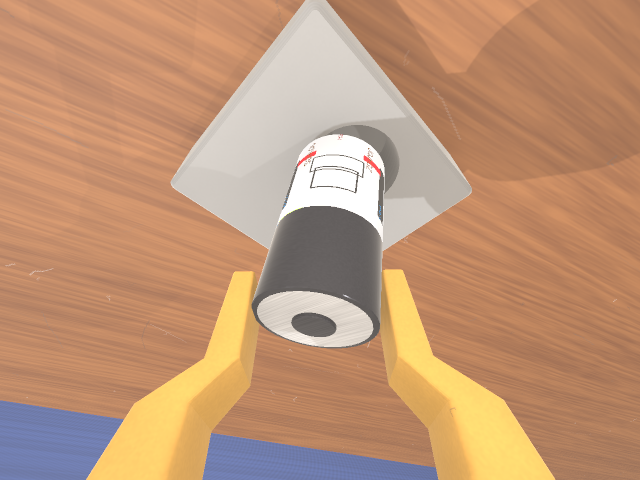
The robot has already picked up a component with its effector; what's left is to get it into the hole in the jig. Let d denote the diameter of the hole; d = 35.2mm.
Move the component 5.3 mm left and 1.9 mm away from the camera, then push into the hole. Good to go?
Not yet. That move goes the wrong way. Swing the component's tail end 10 degrees right and 6 degrees toward the camera, pivoting on its tip. Shift the component 5.3 mm right and 1.9 mm away from the camera. Then guide it straight in.
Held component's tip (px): (340, 173)
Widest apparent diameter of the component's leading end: 88 px
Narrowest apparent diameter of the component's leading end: 71 px
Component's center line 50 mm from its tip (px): (320, 286)
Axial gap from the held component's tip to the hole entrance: 4.6 mm
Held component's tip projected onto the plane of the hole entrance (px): (339, 167)
